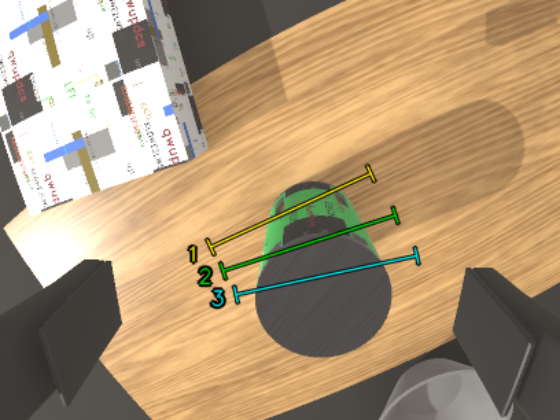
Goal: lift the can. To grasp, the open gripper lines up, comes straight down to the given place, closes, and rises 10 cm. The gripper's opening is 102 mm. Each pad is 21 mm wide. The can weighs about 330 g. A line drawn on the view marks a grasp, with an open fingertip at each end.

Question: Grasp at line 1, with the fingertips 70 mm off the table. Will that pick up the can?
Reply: No.
